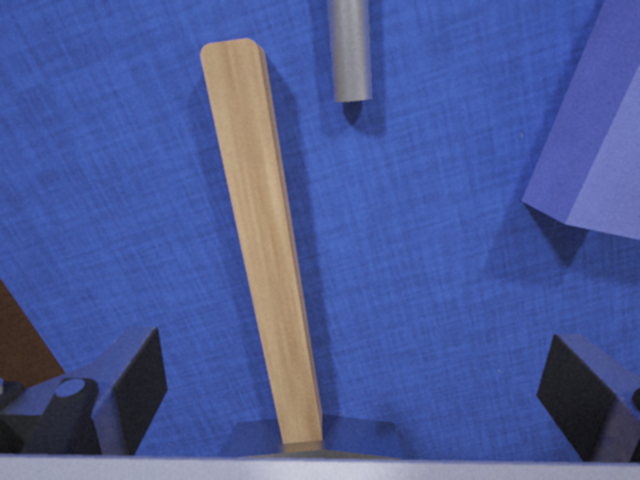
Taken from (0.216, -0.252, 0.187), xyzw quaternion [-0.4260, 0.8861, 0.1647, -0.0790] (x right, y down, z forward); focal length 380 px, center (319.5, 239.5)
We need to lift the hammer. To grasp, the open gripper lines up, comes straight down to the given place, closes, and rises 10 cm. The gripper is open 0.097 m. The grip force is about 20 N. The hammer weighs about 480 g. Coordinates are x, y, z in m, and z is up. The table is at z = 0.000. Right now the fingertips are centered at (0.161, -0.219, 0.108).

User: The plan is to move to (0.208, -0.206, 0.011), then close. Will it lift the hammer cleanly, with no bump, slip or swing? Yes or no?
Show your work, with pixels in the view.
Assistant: Open fingertips: (149, 170) and (358, 174)
Their height above the table: 0.011 m
Way in: clear.
The fingers overlap it by 0.008 m from their tips.
Width at the pads: 0.025 m
Once gripped, the pads press on it about 10° from head-on.
Weight: about 480 g
Center of mass: (297, 430), 0.158 m horizontally from the middle of where it's gripped
That's more twist than the pads can resist.
Answer: No

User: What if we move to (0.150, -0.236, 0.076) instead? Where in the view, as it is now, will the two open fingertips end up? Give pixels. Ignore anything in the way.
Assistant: (261, 289) and (553, 294)

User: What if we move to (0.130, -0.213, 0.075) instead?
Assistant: (251, 363) and (518, 367)

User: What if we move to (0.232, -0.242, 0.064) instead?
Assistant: (95, 66) and (422, 73)

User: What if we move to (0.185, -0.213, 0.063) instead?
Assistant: (148, 240) and (426, 245)
